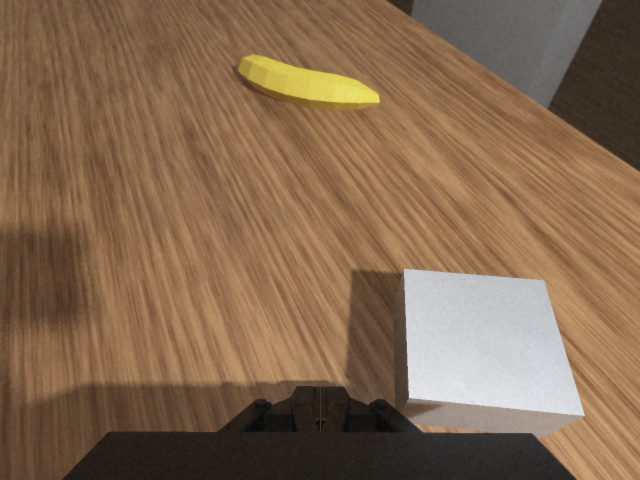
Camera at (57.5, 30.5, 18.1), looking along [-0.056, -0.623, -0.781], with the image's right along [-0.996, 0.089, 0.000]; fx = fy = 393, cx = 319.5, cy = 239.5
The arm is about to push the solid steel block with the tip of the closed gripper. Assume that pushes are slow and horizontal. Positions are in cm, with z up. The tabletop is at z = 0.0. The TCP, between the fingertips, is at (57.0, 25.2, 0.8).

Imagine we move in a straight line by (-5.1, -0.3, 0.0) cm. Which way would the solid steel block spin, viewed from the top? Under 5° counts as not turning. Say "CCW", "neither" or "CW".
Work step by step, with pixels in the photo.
The push goes from (320, 397) to (434, 379).
In the photo, it goes mostly right.
The center of mass is at (470, 350). Projected to the push's height, it's at (464, 358).
The push's line passes below the center of mass.
Pushing right, below the center of mass, turns it counterclockwise.
Answer: CCW
